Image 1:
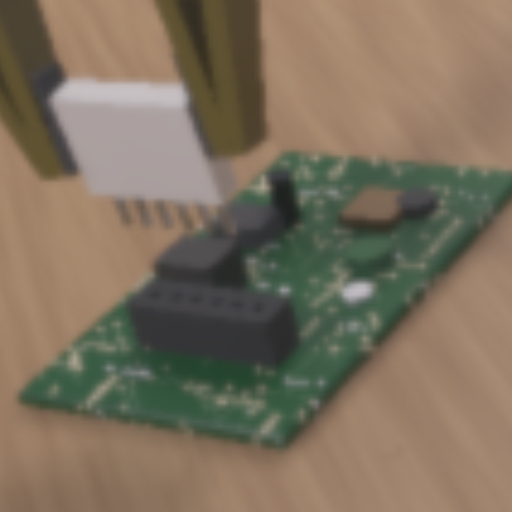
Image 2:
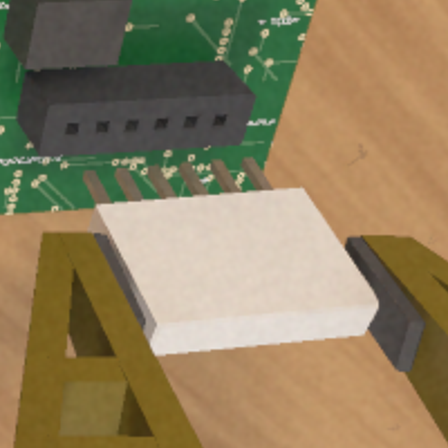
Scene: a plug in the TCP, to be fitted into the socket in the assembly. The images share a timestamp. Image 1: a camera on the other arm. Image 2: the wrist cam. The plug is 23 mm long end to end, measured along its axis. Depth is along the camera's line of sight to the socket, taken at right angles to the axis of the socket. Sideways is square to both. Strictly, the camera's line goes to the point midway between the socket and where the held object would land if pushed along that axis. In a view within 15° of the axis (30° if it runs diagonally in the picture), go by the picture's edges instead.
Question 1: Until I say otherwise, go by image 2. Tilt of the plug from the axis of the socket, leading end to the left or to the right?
right
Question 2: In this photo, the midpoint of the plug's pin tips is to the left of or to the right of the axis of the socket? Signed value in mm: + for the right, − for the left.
-1.0
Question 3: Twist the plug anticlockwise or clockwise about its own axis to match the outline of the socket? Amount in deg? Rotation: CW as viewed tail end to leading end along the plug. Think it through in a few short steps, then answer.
Across its leading end, its midline runs from (83, 174) to (251, 160)
Matched to the socket, that would run from (84, 172) to (250, 162)
So it's rolled about 1° anticlockwise
Answer: 1° clockwise
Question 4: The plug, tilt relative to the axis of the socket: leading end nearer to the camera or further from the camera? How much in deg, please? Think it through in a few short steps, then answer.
Leading end at (168, 167)
20 mm back along its center line: (252, 311)
If it were straight, that would be at (261, 289)
The difference has a component of 15.5 px further from the camera
At about 7.24 px/mm, that's 15.5 / 7.24 = 2.1 mm
Its tail end leans asin(2.1 / 20) = 6° that way, so its leading end points nearer to the camera
Answer: 6° nearer
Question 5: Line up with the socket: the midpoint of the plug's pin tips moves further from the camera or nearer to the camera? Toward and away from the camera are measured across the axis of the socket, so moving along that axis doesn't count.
further
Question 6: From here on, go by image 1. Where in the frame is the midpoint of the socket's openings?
(206, 300)
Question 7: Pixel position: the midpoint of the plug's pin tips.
(179, 228)
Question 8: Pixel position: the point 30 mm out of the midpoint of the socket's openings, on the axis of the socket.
(152, 105)
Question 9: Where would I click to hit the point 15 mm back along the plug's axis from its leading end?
(143, 138)
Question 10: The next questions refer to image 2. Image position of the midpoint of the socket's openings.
(147, 125)
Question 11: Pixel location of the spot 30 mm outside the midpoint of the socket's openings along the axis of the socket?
(282, 298)
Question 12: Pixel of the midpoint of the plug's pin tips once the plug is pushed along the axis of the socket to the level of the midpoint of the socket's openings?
(127, 114)
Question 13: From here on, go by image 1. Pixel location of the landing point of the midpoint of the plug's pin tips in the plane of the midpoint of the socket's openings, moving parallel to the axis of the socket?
(197, 292)
